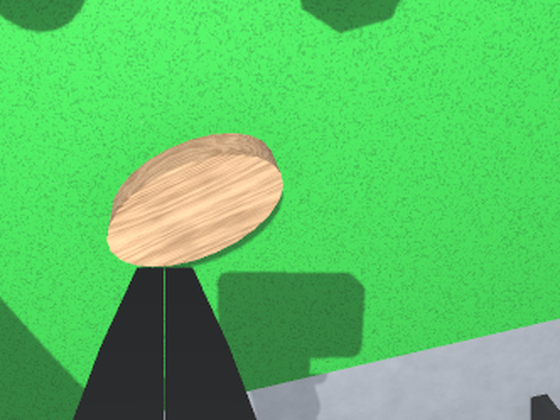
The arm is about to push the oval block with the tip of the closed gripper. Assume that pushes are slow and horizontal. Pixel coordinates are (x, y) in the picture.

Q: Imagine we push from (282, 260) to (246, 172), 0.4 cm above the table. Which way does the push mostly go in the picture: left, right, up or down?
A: up

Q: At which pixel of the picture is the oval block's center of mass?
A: (192, 200)

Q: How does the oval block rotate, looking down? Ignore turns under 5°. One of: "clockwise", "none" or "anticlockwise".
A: anticlockwise
